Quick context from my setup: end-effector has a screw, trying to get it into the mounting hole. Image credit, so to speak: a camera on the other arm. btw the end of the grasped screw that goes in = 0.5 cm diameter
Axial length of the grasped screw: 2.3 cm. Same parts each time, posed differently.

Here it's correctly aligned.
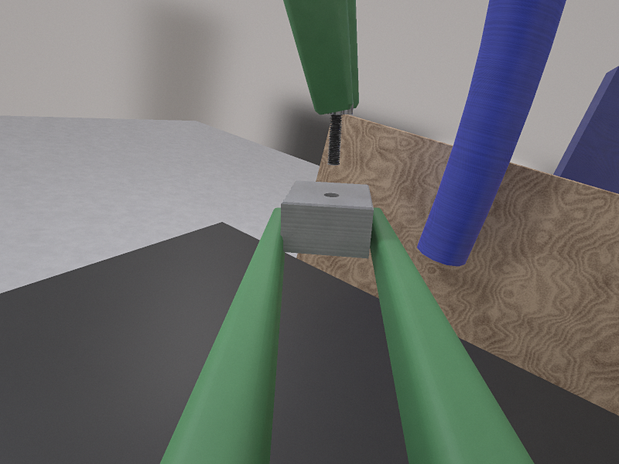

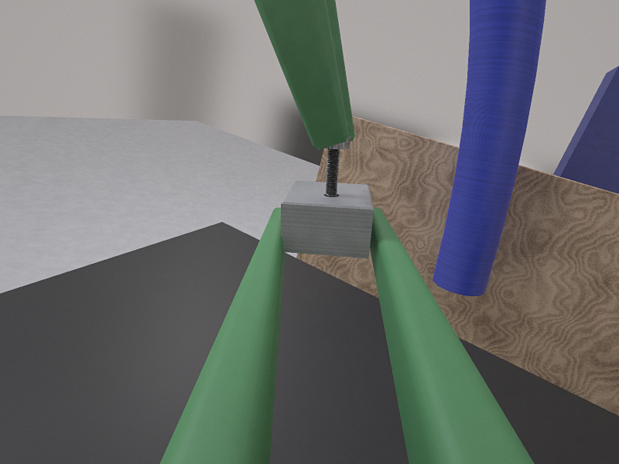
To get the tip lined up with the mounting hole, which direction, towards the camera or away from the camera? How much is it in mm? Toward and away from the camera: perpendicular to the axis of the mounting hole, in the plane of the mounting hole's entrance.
0.1 mm towards
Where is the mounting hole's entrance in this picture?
[331, 195]
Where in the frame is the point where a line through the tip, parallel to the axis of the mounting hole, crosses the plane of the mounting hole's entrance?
[331, 195]
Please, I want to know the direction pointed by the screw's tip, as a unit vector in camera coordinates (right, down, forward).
[-0.04, 0.93, 0.36]

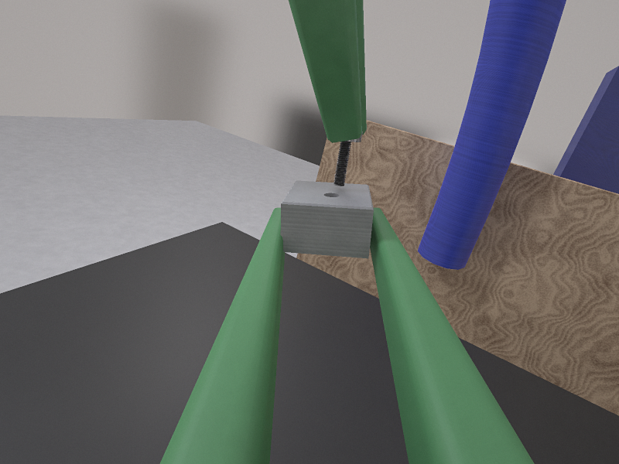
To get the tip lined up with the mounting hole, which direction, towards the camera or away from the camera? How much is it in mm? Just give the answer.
9.7 mm towards
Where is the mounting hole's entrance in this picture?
[331, 195]
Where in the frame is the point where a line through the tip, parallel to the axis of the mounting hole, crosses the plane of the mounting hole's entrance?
[338, 189]
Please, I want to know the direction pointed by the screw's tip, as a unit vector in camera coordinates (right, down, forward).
[-0.13, 0.93, 0.33]

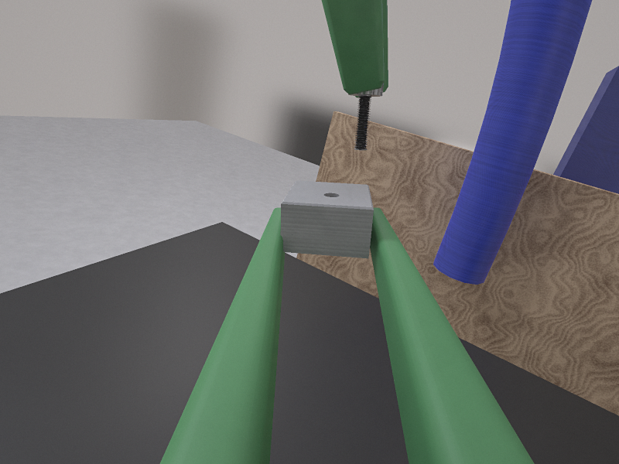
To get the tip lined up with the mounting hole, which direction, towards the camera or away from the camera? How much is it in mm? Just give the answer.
4.4 mm away
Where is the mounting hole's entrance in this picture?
[331, 195]
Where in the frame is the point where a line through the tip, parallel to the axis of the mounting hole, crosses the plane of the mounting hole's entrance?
[356, 199]
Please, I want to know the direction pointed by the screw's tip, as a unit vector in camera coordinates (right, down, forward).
[-0.05, 0.95, 0.30]

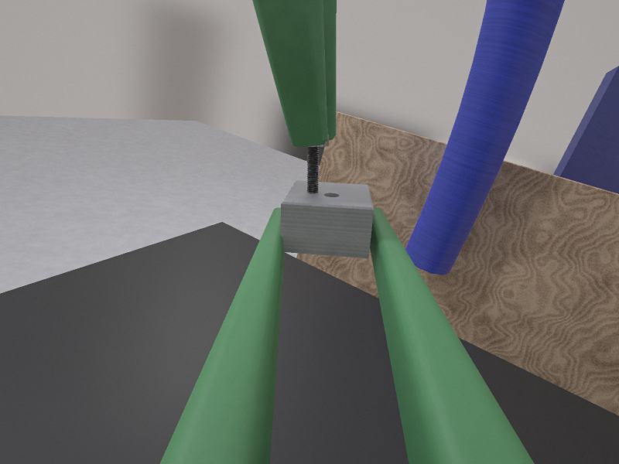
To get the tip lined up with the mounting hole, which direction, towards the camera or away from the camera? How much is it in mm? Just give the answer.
1.8 mm towards
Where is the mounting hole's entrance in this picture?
[331, 195]
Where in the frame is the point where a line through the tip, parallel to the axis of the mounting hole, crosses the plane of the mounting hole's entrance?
[312, 193]
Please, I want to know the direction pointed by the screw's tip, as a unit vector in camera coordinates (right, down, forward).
[-0.01, 0.94, 0.33]

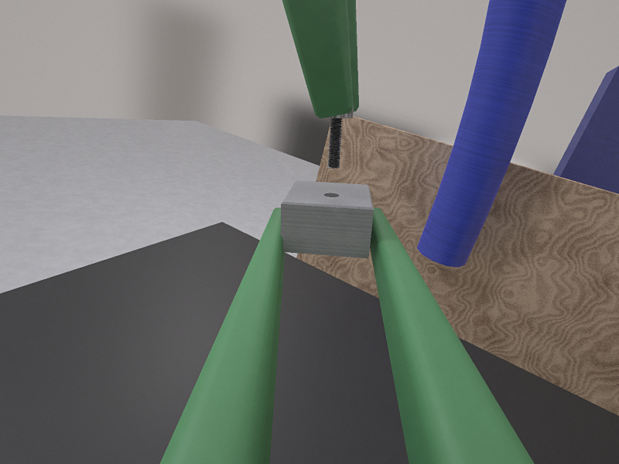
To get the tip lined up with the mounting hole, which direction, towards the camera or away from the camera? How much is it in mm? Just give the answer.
0.2 mm away
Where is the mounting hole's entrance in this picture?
[331, 195]
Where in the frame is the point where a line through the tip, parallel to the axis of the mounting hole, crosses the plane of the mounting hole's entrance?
[331, 195]
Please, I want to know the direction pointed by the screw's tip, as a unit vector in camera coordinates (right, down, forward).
[-0.03, 0.93, 0.37]

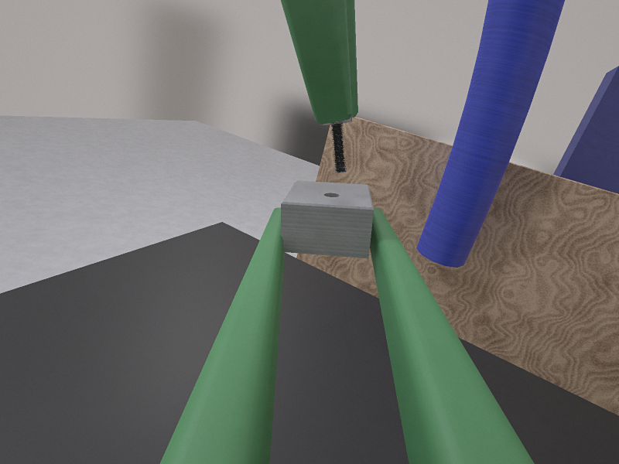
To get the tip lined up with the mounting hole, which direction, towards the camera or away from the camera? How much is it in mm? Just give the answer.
0.7 mm towards
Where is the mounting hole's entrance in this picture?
[331, 195]
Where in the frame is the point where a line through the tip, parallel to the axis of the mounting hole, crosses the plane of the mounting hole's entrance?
[339, 195]
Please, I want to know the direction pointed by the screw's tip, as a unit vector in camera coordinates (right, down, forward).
[0.10, 0.97, 0.22]

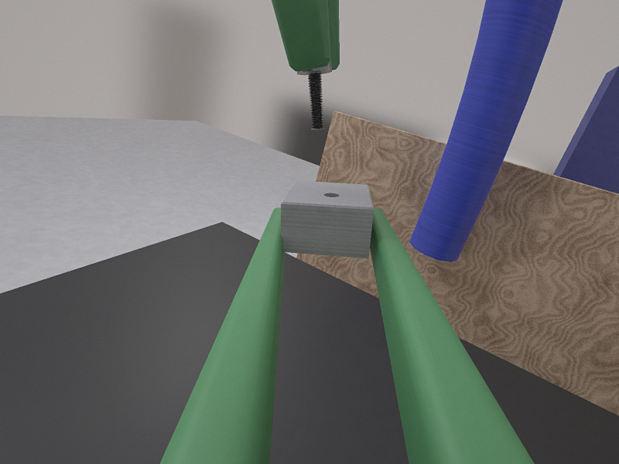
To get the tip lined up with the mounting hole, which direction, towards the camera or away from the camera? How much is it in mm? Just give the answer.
6.4 mm away
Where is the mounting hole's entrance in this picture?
[331, 195]
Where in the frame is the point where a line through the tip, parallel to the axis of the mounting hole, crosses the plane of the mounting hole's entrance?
[315, 198]
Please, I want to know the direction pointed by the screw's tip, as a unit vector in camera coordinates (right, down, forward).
[0.07, 0.95, 0.30]
